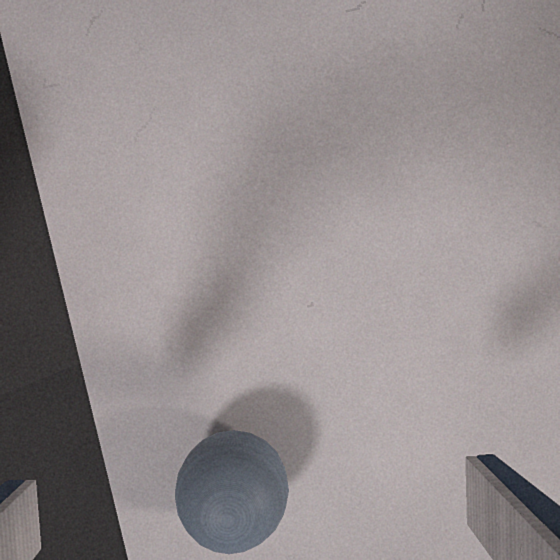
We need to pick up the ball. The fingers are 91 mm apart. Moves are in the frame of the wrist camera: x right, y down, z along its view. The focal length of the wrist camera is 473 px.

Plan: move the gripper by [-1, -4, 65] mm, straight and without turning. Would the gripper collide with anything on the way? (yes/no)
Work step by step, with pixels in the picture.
Path of the gripper's tip: [254, 501] to [260, 404]
Height above the table: 53 mm to -12 mm
After 53 mm, a finger hits the table at [119, 444].
Answer: yes

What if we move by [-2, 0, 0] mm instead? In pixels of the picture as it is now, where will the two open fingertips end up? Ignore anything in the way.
[29, 513] and [455, 489]

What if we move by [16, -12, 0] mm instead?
[116, 458] and [540, 435]

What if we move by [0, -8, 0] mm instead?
[39, 475] and [465, 452]
